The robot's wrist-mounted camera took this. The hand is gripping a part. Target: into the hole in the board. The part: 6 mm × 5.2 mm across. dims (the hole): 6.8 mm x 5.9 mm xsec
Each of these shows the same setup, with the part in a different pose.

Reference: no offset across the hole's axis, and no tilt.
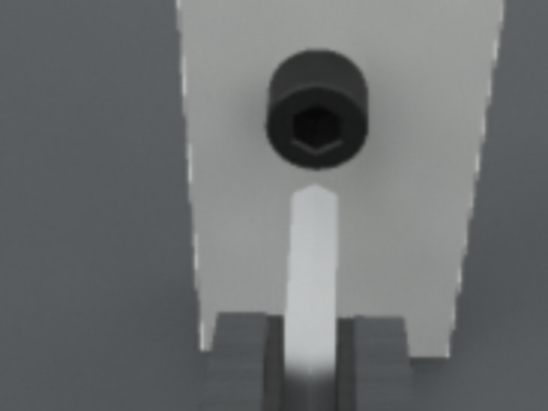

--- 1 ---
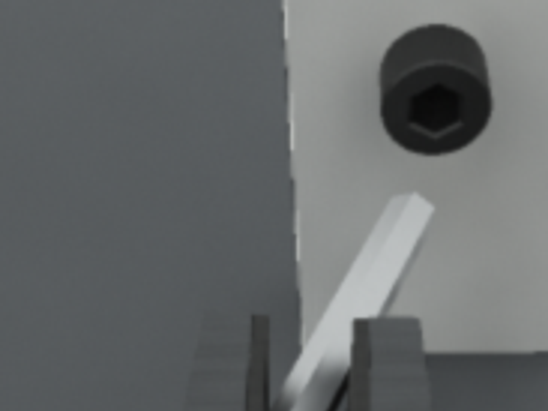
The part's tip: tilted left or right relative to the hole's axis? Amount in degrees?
Right, 21°
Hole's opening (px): (436, 111)

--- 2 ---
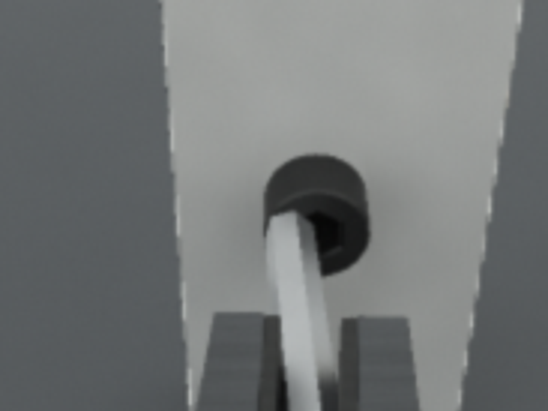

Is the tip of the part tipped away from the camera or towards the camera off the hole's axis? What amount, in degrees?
Away, 4°

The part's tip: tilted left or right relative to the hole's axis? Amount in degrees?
Left, 3°
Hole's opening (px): (317, 236)

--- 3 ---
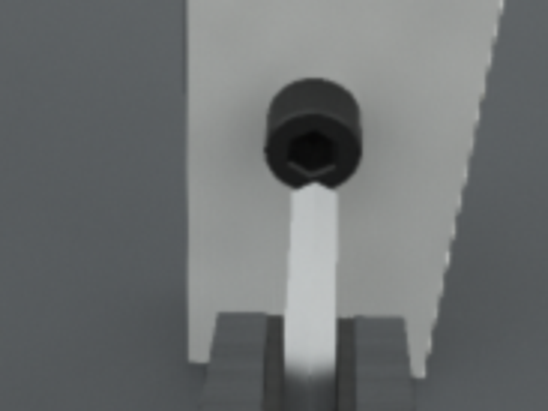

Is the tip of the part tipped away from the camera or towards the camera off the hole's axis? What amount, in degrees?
Towards, 2°

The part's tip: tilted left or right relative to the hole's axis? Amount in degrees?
0°
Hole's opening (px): (312, 154)

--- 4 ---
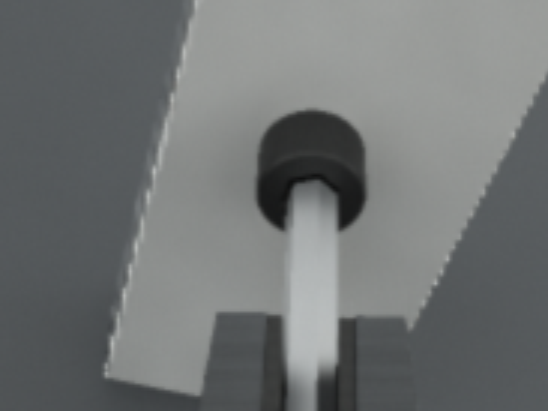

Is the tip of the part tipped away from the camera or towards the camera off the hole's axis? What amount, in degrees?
0°

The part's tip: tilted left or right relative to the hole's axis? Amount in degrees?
0°
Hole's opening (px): (311, 198)

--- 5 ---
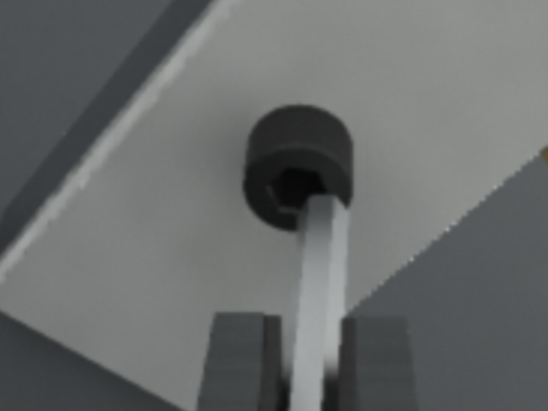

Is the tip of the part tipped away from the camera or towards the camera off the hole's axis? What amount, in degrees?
Away, 3°

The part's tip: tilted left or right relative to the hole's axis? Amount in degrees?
Right, 2°
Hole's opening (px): (298, 191)

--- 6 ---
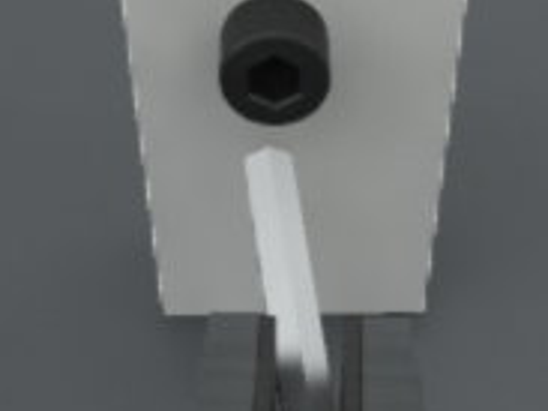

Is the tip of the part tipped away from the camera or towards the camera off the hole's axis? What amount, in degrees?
Towards, 10°

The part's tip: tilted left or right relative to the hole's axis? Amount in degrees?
Left, 7°
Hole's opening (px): (274, 82)
